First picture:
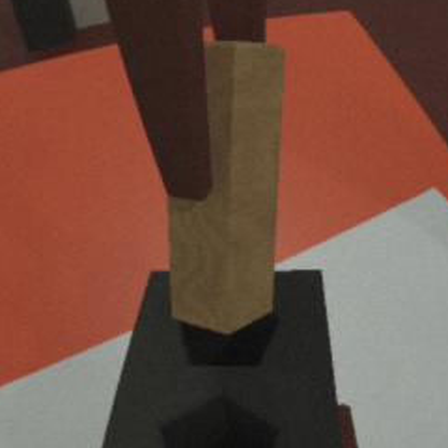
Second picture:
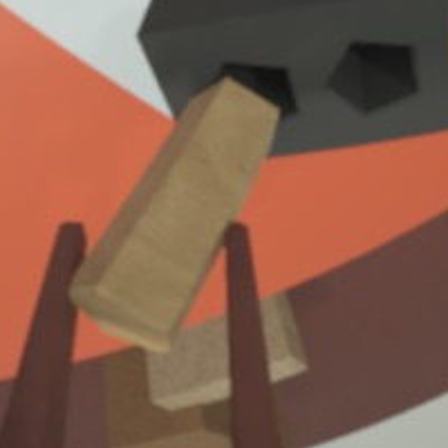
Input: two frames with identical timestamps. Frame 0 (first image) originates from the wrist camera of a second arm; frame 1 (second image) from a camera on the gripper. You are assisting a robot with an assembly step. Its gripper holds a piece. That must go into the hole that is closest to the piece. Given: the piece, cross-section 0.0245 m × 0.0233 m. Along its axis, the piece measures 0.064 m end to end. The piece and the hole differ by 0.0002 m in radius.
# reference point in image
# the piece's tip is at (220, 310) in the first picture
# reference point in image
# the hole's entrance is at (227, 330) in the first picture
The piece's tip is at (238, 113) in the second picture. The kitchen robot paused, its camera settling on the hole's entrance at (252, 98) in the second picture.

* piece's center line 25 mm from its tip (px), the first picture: (220, 216)
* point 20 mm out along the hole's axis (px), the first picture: (219, 269)
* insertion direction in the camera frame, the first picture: [0.00, 0.85, 0.53]
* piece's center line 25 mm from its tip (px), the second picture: (199, 183)
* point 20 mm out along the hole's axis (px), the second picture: (245, 155)
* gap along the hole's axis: 3.1 mm
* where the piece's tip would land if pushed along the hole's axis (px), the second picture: (239, 105)
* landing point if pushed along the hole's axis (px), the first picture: (221, 319)

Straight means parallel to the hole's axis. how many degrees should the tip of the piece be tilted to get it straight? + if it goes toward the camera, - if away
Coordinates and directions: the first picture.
-14°

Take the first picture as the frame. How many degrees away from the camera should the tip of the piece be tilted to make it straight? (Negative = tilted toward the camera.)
14°

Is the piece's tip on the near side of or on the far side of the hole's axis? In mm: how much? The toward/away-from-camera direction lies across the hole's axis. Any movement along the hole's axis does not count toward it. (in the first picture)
4.2 mm to the far side

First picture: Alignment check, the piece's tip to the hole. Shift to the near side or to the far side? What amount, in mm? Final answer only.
4.2 mm to the near side

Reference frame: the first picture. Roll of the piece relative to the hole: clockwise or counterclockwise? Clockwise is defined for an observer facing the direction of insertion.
clockwise

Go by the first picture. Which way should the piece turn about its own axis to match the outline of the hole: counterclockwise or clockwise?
counterclockwise

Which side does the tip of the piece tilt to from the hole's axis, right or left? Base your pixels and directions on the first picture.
left
